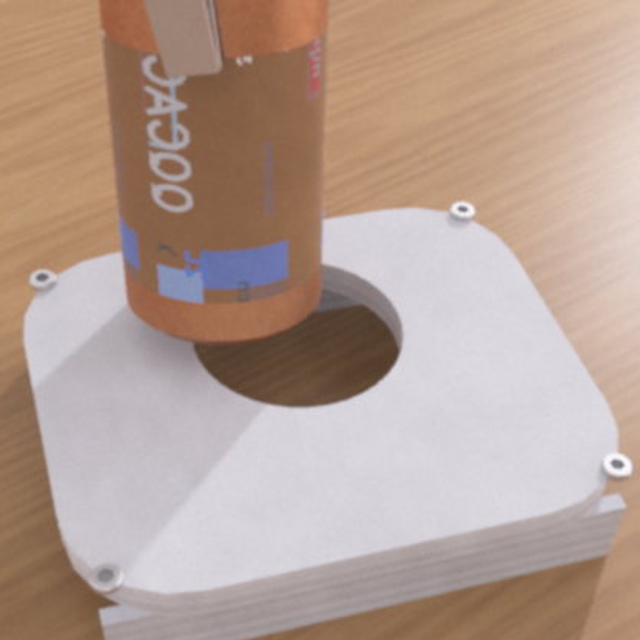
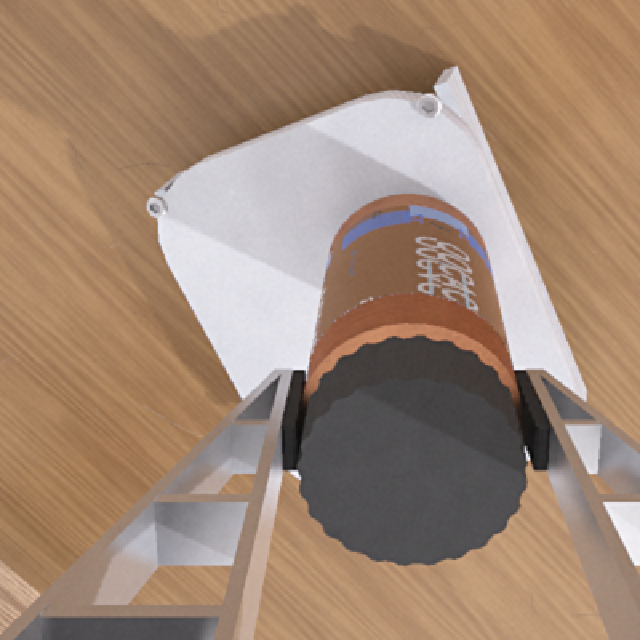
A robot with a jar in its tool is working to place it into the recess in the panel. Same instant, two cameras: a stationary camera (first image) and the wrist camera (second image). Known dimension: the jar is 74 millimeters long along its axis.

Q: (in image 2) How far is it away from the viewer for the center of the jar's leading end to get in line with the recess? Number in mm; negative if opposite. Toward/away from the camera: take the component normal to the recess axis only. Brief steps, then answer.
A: Image 2: leading end at [407, 266], recess at [404, 310]
Image 1: leading end at [224, 299], recess at [297, 330]
Let g be the gap along the axis, d the offset away from image 2's camera, and s the offset to the right in image 2
s ≈ -3.3 mm
In image 2 it looks -9.3 mm out along the axis: 0.52 g + 0.85 d + 0.01 s = -9.3
In image 1 it looks 5.1 mm out along the axis: 0.73 g - 0.31 d + 0.61 s = 5.1
Solving: g = 4.1 mm, d = -13.4 mm
Answer: 13.4
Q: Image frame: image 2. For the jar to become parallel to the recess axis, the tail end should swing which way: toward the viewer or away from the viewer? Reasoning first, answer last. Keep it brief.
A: Leading end at [407, 266]
50 mm back along its center line: [410, 388]
If it were straight, that would be at [350, 394]
The difference has a component of 25.3 px toward the viewer
At about 4.77 px/mm, that's 25.3 / 4.77 = 5.3 mm
Its tail end leans asin(5.3 / 50) = 6° that way, so its leading end points away from the viewer
Answer: Away
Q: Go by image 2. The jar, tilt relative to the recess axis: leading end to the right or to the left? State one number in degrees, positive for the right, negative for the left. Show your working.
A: Leading end at [407, 266]
50 mm back along its center line: [410, 388]
If it were straight, that would be at [350, 394]
The difference has a component of 52.8 px to the right
At about 5.91 px/mm, that's 52.8 / 5.91 = 8.9 mm
Its tail end leans asin(8.9 / 50) = 10° that way, so its leading end points to the left
Answer: -10
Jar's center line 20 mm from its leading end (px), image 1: [221, 196]
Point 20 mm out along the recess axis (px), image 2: [385, 356]
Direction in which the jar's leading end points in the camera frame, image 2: [0.03, -0.40, 0.91]
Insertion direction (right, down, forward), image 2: [0.24, -0.43, 0.87]
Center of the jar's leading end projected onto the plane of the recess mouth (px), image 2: [411, 257]
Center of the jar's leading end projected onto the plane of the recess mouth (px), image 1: [225, 316]
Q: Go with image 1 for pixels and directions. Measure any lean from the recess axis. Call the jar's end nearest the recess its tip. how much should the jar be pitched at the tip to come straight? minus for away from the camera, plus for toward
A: -12°
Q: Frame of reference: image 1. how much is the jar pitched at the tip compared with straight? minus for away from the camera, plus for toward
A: +12°
